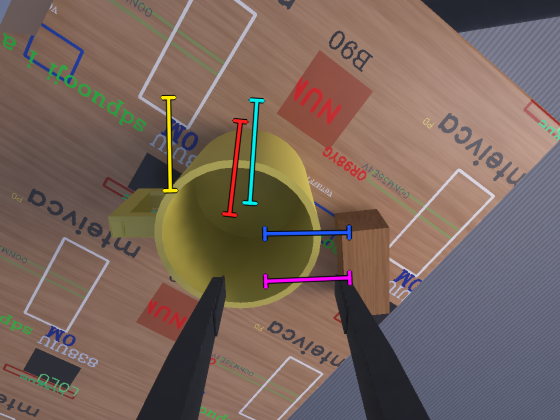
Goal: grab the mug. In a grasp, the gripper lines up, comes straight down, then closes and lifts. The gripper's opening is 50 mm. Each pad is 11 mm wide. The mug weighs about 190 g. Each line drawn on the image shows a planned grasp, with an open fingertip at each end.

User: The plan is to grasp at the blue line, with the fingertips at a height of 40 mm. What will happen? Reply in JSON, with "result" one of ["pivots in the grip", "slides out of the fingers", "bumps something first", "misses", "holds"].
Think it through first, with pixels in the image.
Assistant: Open fingertips: [264, 233] and [349, 232]
Way in: clear.
The fingers overlap it by 37 mm from their tips.
Width at the pads: 8 mm
Once gripped, the pads press on it about 5° from head-on.
Weight: about 190 g
Center of mass: [235, 205], 43 mm horizontally from the middle of where it's gripped
The pads can hold that.
Answer: {"result": "holds"}
